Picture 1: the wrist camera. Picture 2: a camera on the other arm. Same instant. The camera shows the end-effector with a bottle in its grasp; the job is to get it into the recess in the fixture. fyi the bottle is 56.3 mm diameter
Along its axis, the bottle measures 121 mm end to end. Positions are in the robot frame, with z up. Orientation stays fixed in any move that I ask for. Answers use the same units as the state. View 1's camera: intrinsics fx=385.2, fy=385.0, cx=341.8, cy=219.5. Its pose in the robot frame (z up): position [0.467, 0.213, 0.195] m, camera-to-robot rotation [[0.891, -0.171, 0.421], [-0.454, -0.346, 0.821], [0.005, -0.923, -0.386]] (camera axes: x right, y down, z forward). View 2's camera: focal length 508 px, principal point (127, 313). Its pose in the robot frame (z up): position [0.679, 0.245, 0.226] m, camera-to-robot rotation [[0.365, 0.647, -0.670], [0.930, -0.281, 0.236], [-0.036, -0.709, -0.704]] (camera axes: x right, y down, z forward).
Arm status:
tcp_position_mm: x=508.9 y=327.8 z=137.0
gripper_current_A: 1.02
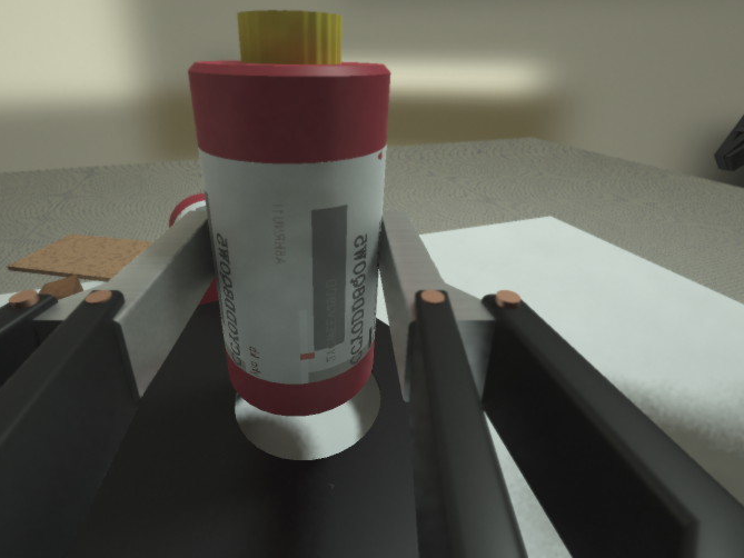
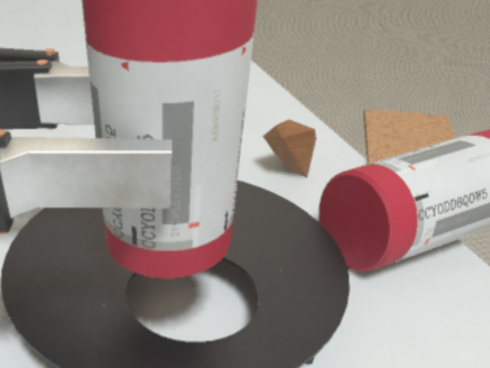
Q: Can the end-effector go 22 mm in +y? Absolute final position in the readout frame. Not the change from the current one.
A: x=508.9 y=349.8 z=137.0

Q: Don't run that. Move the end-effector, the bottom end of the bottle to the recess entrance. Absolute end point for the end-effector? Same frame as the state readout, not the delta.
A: x=515.3 y=338.7 z=106.4
